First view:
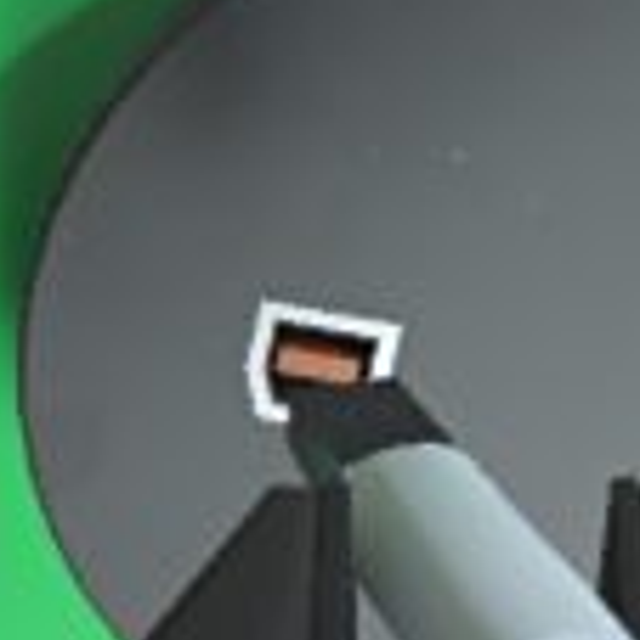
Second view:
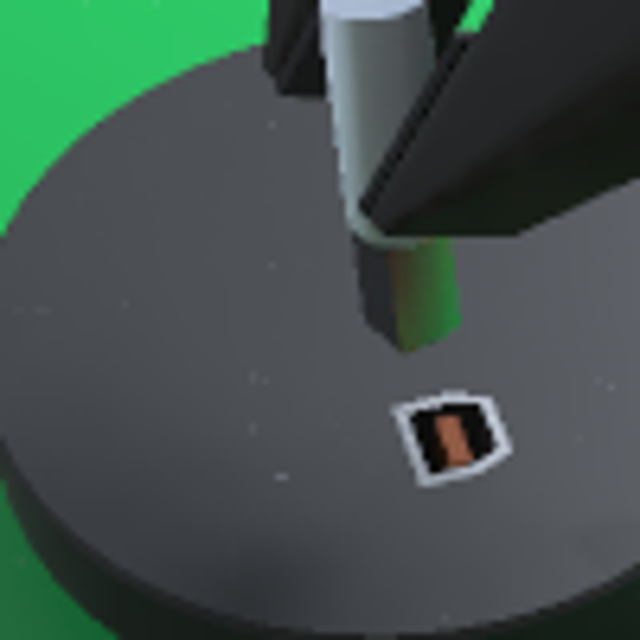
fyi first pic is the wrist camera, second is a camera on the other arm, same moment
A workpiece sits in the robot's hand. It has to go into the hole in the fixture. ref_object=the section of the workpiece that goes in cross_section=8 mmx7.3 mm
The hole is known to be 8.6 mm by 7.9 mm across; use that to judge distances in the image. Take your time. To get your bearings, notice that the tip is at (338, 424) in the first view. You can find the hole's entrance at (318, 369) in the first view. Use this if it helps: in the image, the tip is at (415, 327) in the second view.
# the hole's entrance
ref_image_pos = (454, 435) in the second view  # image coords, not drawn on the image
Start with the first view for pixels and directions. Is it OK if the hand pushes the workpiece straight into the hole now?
No. Swing the workpiece's back end 17° to the left and 5° toward the viewer, pivoting on its tip. Turn it 13° clockwise, as seen from its back end. Shift the workpiece 1.2 mm to the left and 3.4 mm away from the viewer. Then guide it straight in.
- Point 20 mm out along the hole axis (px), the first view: (324, 477)
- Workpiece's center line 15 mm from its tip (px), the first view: (418, 526)
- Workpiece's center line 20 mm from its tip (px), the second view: (392, 148)
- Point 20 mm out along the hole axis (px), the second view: (451, 309)
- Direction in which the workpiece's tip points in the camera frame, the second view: [0.11, 0.88, 0.47]
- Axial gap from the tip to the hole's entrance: 18.2 mm
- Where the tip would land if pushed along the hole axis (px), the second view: (419, 441)
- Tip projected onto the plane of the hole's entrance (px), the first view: (331, 331)
